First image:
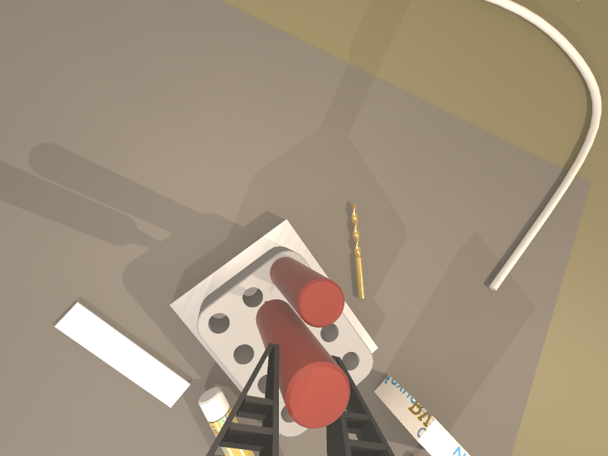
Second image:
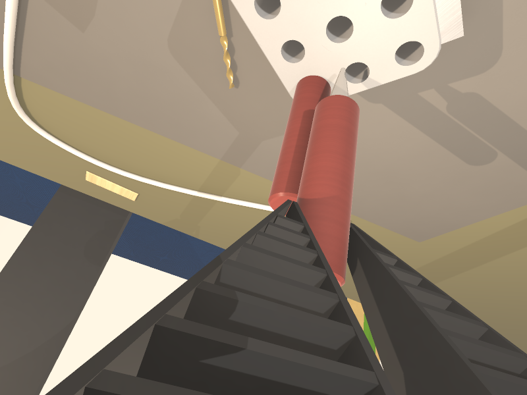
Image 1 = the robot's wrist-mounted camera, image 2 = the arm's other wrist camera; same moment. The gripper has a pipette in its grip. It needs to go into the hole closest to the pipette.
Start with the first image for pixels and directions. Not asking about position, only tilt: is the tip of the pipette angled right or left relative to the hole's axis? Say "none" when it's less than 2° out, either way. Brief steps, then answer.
Tip at (266, 302)
50 mm back along its center line: (283, 332)
If it were straight, that would be at (281, 332)
The difference has a component of 1.4 px right
At about 2.39 px/mm, that's 1.4 / 2.39 = 0.6 mm
Its tail end leans asin(0.6 / 50) = 1° that way, so its tip points left
Answer: none
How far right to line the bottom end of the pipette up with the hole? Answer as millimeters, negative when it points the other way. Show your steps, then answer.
Tip at (266, 302), hole at (252, 297)
Gap along the axis ≈ 3.0 mm
Pushed straight in, it lands at (265, 301)
Its miss has a component of 12.8 px right
Scale that way ≈ 1.78 px/mm
Offset = 12.8 / 1.78 = 7.2 mm
Answer: -7.2
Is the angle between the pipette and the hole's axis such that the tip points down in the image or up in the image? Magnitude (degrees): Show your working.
Tip at (266, 302)
50 mm back along its center line: (283, 332)
If it were straight, that would be at (281, 332)
The difference has a component of 0.5 px down in the image
At about 2.39 px/mm, that's 0.5 / 2.39 = 0.2 mm
Its tail end leans asin(0.2 / 50) = 0° that way
Answer: 0°
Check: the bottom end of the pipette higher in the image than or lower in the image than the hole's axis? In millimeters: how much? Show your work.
Tip at (266, 302), hole at (252, 297)
Gap along the axis ≈ 3.0 mm
Pushed straight in, it lands at (265, 301)
Its miss has a component of 4.8 px down in the image
Scale that way ≈ 1.76 px/mm
Offset = 4.8 / 1.76 = 2.7 mm
Answer: 2.7 mm lower
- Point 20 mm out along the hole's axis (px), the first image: (256, 306)
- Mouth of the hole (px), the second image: (356, 73)
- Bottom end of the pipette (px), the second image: (343, 69)
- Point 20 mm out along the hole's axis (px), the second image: (354, 101)
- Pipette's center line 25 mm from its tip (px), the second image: (337, 105)
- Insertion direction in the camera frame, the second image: [0.22, -0.84, 0.51]
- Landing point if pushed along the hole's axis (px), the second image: (343, 65)
